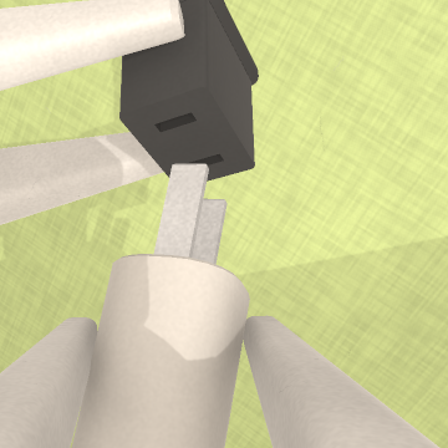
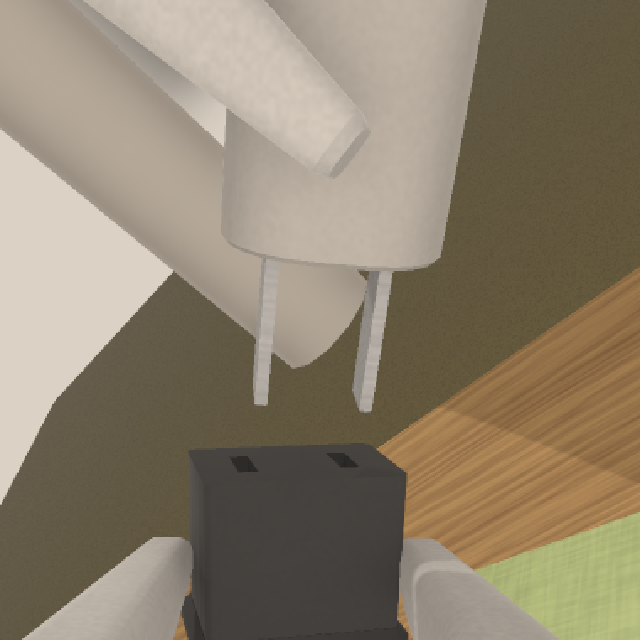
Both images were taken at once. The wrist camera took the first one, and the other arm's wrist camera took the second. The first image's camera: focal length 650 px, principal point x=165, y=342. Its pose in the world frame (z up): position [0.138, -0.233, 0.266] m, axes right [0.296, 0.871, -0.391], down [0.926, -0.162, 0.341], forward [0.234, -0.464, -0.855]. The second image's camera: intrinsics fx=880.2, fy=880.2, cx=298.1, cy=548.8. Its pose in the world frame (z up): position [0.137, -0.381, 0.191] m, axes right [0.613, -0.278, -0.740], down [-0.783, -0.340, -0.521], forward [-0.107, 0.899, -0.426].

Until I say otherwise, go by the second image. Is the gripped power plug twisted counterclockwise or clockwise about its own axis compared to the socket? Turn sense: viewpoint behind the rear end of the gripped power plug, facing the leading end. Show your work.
Across its leading end, its midline runs from x=253, y=396 to x=367, y=403
Matched to the socket, that would run from x=254, y=399 to x=365, y=400
So it's rolled about 8° clockwise
Answer: clockwise

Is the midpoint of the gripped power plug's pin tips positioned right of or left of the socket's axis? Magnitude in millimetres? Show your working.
Leading end at x=310, y=400, socket at x=293, y=461
Gap along the axis ≈ 7.5 mm
Pushed straight in, it lands at x=309, y=459
Its miss has a component of 15.7 px right
Scale that way ≈ 7.96 px/mm
Offset = 15.7 / 7.96 = 2.0 mm
Answer: 2.0 mm right

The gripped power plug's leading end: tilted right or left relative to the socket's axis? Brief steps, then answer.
Leading end at x=310, y=400
30 mm back along its center line: x=340, y=134
If it were straight, that would be at x=317, y=132
The difference has a component of 22.5 px right
At about 9.21 px/mm, that's 22.5 / 9.21 = 2.4 mm
Its rear end leans asin(2.4 / 30) = 5° that way, so its leading end points left
Answer: left

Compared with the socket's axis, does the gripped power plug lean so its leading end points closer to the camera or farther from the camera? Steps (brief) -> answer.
If it were straight, the gripped power plug would be seen about 79° from end-on
It's seen about 68° from end-on
Its rear end leans 79 - 68 = 11° closer to the camera, so its leading end points farther from the camera
Answer: farther

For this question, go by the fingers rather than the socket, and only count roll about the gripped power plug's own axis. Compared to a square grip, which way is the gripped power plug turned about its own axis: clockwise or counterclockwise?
counterclockwise

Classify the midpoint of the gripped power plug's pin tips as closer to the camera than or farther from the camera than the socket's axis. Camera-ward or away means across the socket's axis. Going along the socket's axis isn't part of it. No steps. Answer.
farther
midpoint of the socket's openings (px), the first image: x=190, y=143
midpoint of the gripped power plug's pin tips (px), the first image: x=201, y=183
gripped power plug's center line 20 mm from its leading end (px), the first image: x=181, y=286
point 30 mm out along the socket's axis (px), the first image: x=191, y=292
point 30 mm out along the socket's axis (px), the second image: x=298, y=203
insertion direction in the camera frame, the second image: [-0.02, 0.94, 0.35]
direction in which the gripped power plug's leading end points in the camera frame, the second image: [-0.10, 0.84, 0.53]
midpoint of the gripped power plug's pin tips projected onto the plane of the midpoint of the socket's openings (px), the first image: x=201, y=148
